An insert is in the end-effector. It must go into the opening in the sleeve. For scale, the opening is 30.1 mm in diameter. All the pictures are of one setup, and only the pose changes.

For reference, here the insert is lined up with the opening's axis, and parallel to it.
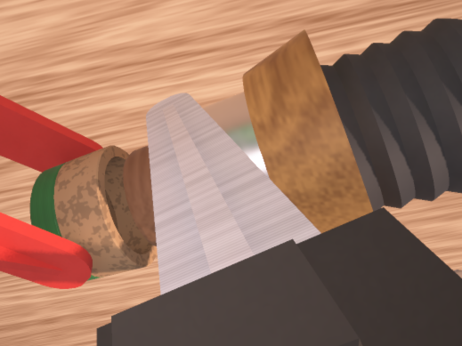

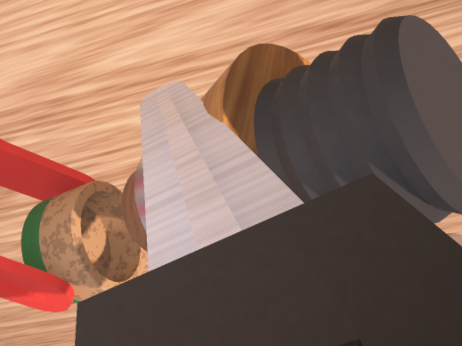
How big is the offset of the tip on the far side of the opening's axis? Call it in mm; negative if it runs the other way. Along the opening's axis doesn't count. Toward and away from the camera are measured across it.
5
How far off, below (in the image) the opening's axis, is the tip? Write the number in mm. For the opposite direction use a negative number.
-3

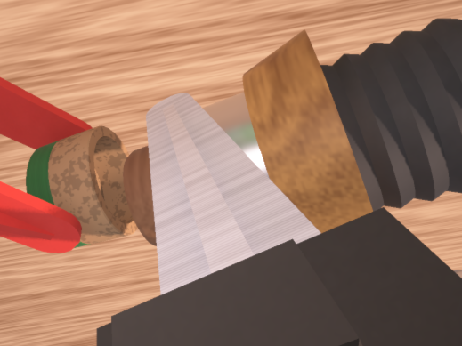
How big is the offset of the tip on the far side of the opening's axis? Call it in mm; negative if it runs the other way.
-13
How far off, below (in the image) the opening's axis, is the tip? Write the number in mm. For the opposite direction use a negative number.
9
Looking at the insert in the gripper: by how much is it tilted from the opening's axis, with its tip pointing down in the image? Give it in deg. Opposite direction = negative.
2

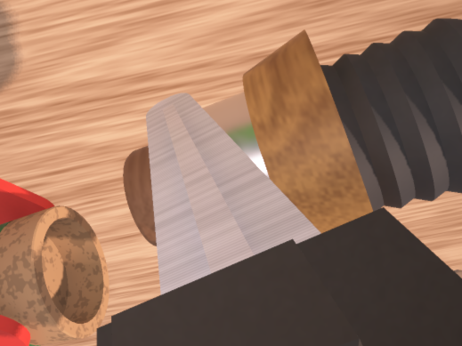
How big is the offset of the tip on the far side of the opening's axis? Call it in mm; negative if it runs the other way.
13
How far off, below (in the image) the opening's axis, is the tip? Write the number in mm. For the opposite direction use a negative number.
-14
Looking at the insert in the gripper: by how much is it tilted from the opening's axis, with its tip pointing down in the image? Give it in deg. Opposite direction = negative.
0

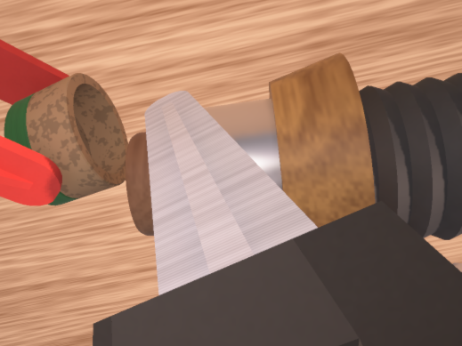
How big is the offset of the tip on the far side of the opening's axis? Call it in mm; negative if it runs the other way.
-9
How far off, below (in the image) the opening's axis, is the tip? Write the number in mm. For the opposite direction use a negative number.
20
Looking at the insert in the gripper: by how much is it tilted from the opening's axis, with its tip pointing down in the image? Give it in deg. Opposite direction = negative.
-13

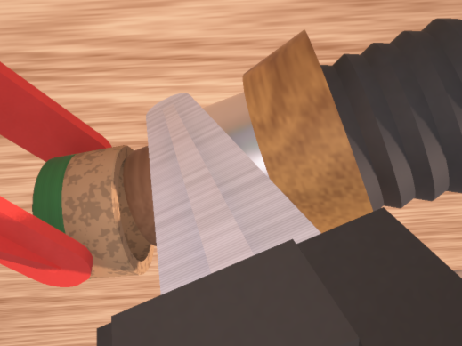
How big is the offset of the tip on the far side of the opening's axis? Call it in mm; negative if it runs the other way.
3
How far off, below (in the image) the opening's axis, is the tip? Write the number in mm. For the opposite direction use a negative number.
-2
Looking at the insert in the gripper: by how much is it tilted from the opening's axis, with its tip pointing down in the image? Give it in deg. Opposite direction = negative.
9

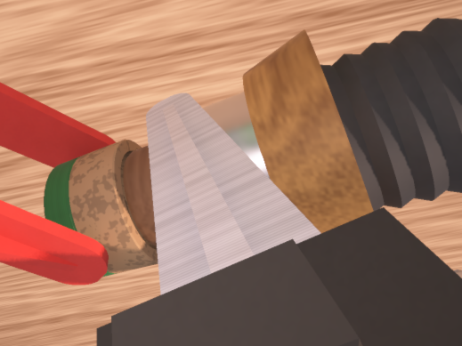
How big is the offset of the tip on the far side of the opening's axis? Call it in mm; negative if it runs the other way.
0
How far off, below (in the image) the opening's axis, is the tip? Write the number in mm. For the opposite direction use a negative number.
0
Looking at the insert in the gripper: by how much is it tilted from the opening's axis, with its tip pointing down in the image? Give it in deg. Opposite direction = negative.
0

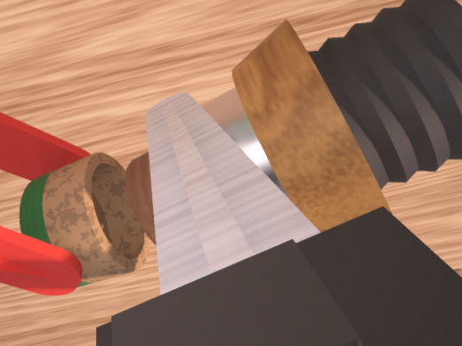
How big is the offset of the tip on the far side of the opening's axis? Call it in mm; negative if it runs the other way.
0
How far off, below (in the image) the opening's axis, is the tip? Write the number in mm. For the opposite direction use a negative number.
2
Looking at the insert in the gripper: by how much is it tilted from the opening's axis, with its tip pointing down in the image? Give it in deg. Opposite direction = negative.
5
